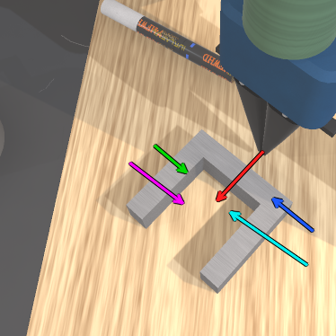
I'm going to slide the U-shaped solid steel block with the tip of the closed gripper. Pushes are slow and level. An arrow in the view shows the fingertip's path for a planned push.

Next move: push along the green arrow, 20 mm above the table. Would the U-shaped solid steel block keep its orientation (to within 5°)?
Yes.
